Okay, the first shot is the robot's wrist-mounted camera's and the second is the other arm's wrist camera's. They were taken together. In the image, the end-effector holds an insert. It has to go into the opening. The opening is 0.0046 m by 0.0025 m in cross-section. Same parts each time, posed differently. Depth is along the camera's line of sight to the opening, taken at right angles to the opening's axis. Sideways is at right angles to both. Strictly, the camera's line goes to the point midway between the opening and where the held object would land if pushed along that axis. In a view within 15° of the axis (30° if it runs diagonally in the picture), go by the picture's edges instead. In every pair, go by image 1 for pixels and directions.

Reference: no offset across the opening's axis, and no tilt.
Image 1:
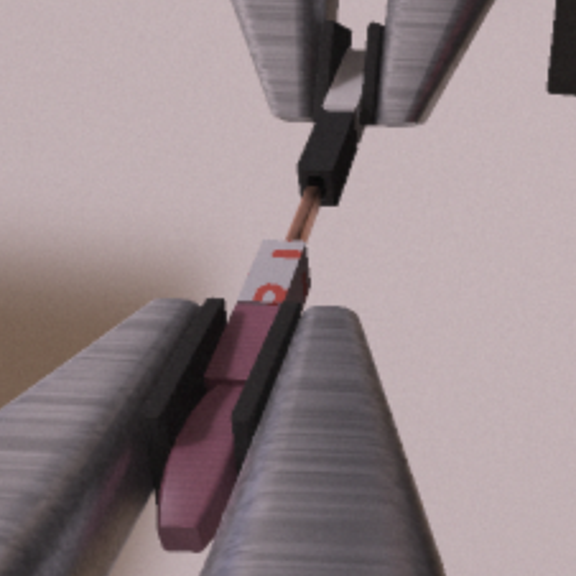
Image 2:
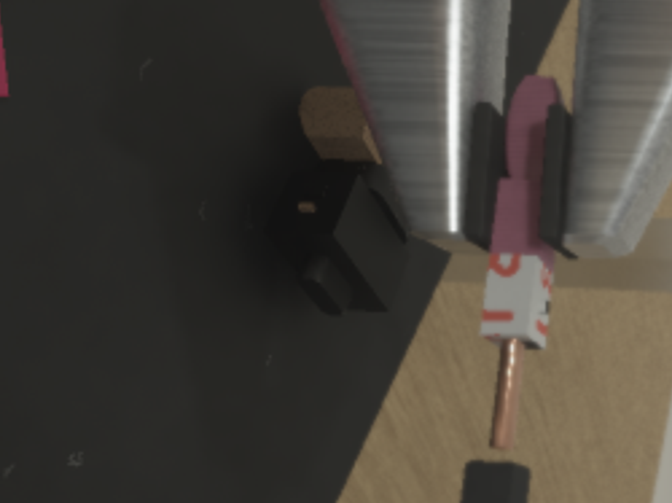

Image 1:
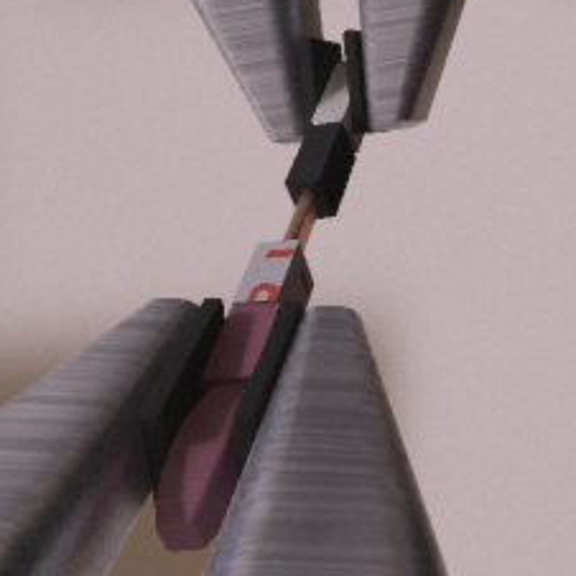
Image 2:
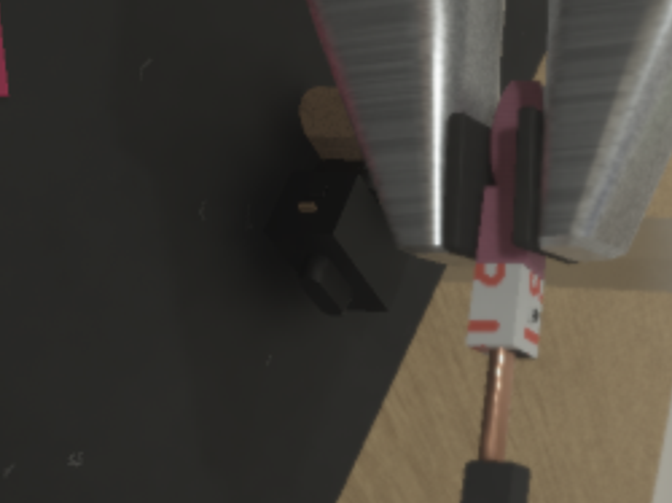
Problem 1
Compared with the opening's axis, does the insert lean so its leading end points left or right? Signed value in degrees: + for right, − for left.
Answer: 0

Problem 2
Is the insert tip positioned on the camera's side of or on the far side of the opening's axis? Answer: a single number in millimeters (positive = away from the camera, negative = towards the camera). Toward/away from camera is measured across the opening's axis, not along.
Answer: -1

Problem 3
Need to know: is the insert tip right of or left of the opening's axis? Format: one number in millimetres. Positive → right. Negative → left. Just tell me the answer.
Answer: 0

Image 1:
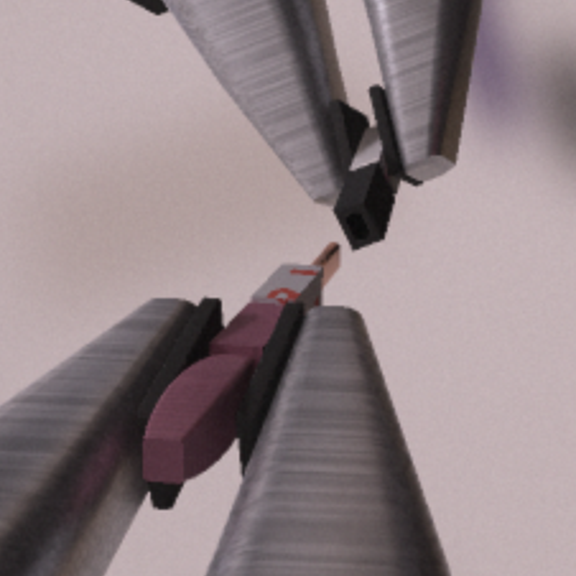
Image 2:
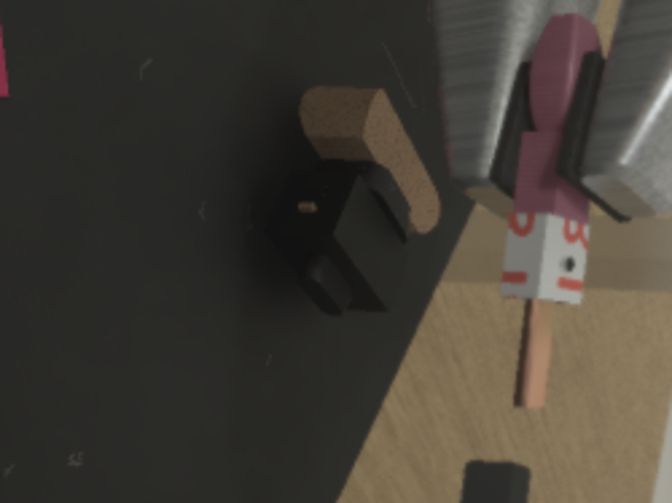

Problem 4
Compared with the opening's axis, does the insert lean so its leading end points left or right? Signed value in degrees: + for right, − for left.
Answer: 10

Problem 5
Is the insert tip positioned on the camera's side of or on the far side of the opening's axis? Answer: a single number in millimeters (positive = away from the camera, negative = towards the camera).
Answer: 2

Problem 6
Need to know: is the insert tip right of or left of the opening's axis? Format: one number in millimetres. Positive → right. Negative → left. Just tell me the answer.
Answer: -2

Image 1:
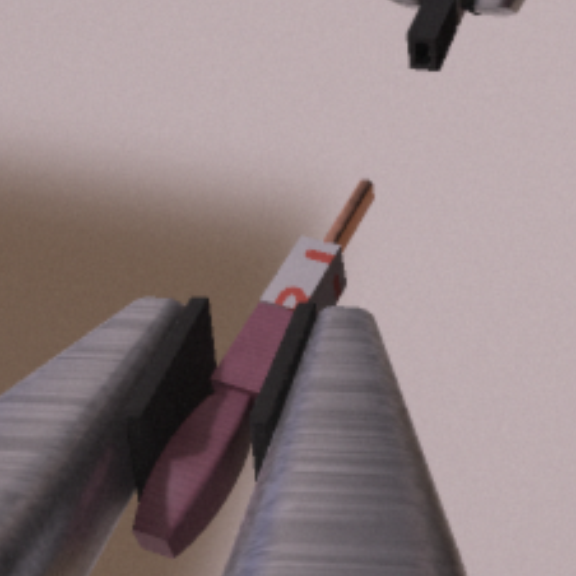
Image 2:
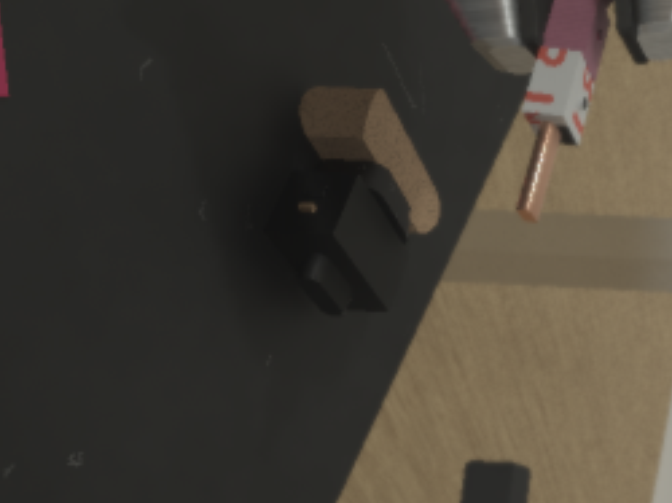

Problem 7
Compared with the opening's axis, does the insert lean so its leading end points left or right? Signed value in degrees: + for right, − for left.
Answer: 6

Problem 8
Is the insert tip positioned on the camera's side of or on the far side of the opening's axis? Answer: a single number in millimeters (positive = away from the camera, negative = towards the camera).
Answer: 1

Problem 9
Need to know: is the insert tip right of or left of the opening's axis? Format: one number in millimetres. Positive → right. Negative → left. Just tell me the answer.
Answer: 1
